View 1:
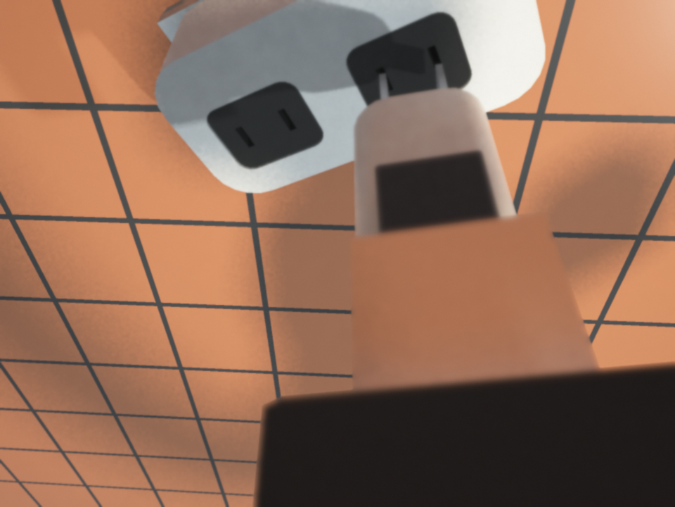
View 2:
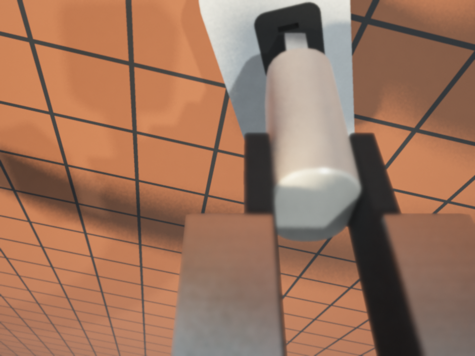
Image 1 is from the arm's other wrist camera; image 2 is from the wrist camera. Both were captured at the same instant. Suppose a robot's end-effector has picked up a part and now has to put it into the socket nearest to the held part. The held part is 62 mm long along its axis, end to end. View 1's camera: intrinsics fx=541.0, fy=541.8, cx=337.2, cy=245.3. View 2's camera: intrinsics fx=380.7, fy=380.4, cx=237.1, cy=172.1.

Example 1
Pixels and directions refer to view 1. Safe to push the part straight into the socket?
No. Twist the part 14 deg anticlockwise, as seen from its tail end. Then slide it straight in.
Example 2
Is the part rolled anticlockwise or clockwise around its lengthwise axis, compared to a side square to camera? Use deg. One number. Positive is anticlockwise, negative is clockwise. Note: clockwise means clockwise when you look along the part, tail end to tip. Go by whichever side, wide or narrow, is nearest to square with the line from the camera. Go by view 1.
-2
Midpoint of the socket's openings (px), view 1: (409, 69)
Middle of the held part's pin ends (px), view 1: (411, 80)
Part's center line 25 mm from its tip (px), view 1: (421, 148)
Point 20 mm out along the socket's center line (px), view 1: (417, 120)
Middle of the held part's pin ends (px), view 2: (292, 52)
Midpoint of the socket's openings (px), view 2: (291, 44)
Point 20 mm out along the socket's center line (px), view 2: (296, 80)
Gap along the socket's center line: 4.8 mm
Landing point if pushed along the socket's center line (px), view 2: (291, 44)
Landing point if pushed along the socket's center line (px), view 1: (409, 69)
